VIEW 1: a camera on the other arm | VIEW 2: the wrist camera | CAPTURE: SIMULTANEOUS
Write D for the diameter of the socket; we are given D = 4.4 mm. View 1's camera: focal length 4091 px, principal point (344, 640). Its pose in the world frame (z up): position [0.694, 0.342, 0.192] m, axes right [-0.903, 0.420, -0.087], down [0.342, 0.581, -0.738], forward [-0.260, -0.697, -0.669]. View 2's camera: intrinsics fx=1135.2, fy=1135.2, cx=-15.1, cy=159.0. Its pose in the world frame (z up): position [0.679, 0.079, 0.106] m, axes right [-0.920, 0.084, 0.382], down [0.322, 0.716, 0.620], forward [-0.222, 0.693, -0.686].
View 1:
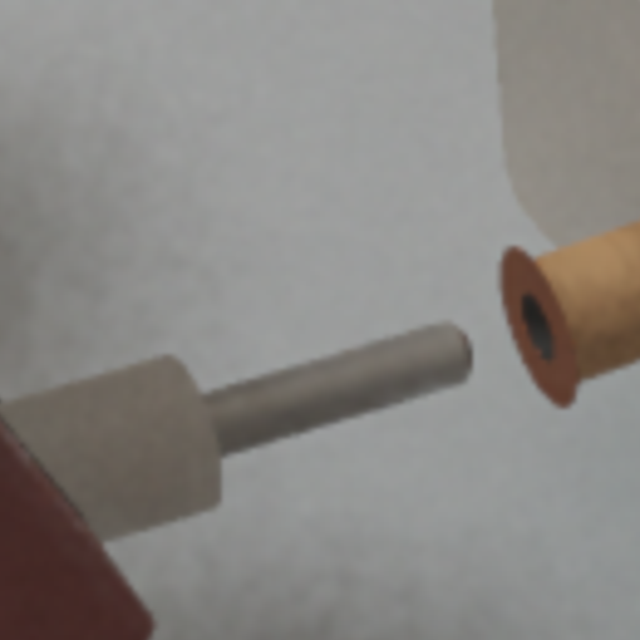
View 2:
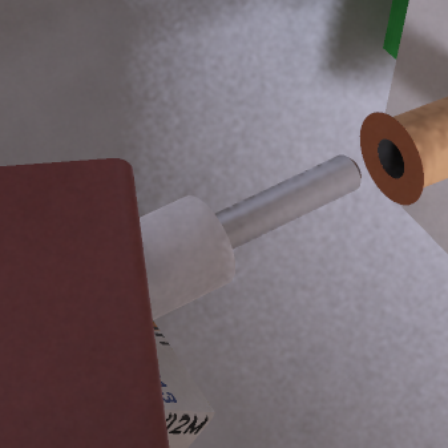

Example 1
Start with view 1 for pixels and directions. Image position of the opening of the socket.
(538, 327)

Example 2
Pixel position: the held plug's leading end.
(463, 349)

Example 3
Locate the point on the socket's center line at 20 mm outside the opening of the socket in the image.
(236, 436)

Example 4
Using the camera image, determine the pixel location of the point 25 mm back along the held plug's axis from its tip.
(79, 465)

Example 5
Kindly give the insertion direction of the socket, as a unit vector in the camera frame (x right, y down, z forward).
[0.90, -0.34, 0.26]

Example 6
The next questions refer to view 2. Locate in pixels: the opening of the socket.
(391, 158)

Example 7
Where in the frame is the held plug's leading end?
(352, 170)

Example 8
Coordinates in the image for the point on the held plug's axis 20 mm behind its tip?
(189, 247)

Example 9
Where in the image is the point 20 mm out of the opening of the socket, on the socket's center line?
(224, 222)

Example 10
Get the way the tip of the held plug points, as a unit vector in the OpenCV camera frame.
[0.89, -0.38, 0.26]

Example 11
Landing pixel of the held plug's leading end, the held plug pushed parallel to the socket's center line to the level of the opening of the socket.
(391, 155)

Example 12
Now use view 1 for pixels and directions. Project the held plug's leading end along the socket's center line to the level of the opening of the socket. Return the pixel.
(535, 323)

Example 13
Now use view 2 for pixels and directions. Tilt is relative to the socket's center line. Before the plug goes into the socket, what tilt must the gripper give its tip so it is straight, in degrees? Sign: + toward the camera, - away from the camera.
+2°
